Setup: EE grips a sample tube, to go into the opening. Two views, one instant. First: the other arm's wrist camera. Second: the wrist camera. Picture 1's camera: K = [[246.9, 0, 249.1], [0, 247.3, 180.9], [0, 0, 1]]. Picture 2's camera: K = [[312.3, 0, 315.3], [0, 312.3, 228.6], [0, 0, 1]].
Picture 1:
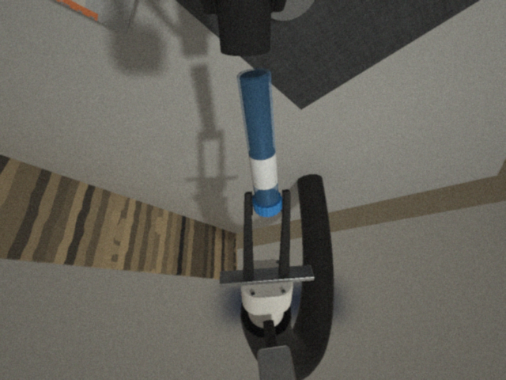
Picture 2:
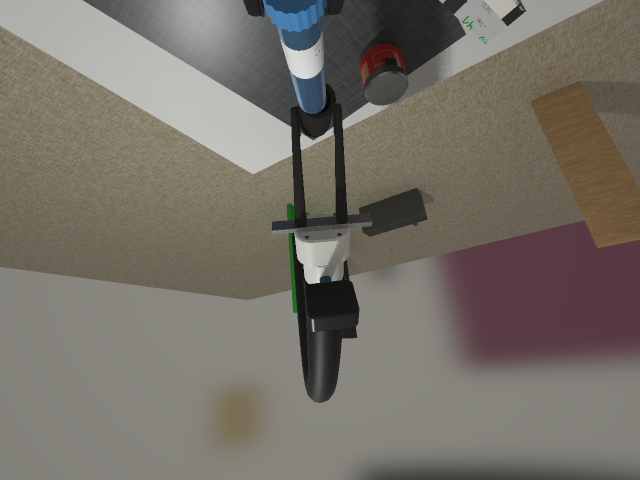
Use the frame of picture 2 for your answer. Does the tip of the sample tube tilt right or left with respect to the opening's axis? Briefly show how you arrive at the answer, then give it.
Tip at (312, 100)
50 mm back along its center line: (306, 67)
If it were straight, that would be at (314, 68)
The difference has a component of 8.0 px left
At about 1.67 px/mm, that's 8.0 / 1.67 = 4.8 mm
Its rear end leans asin(4.8 / 50) = 6° that way, so its tip points right
Final answer: Right
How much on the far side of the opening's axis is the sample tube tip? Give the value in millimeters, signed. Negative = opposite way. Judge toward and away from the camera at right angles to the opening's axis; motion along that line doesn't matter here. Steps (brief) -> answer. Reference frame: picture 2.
Picture 2: tip at (312, 100), opening at (317, 99)
Picture 1: tip at (253, 72), opening at (245, 50)
Let g be the gap along the axis, d the offset away from picture 2's camera, and s the offset to the right in picture 2
s ≈ -3.6 mm
In picture 2 it looks -1.1 mm out along the axis: 0.36 g + 0.93 d + 0.02 s = -1.1
In picture 1 it looks 12.1 mm out along the axis: 0.98 g - 0.18 d + 0.03 s = 12.1
Solving: g = 11.4 mm, d = -5.5 mm
Final answer: -5.5
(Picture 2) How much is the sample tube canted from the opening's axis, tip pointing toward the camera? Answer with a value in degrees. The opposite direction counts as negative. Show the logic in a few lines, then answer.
If it were straight, the sample tube would be seen about 21° from end-on
It's seen about 22° from end-on
Its rear end leans 22 - 21 = 1° away from the camera, so its tip points toward the camera
Final answer: 1
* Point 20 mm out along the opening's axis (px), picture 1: (246, 84)
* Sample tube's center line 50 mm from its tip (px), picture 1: (260, 142)
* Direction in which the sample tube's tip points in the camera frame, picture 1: [-0.12, -0.76, -0.64]
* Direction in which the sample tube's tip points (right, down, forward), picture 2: [0.06, -0.02, 1.00]
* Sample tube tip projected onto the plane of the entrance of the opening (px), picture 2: (312, 105)
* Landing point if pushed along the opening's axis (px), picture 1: (253, 52)
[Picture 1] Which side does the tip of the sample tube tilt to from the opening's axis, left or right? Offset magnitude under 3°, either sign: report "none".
Left
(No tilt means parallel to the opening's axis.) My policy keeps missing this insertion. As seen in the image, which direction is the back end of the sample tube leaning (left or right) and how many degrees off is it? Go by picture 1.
Right, 5 degrees
